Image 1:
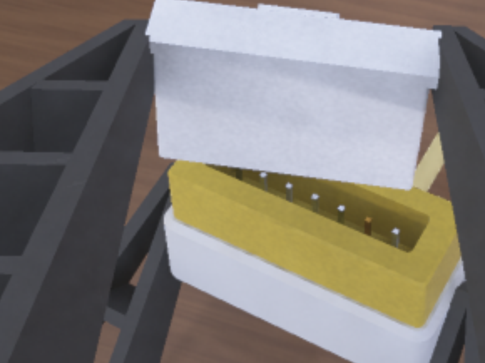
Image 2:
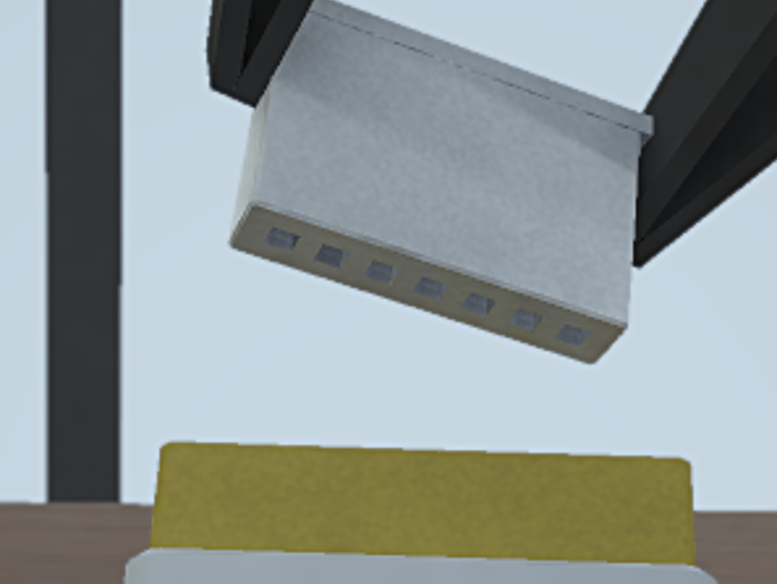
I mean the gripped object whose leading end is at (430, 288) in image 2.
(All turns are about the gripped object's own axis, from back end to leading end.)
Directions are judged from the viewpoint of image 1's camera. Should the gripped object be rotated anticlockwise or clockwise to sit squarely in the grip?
Anticlockwise
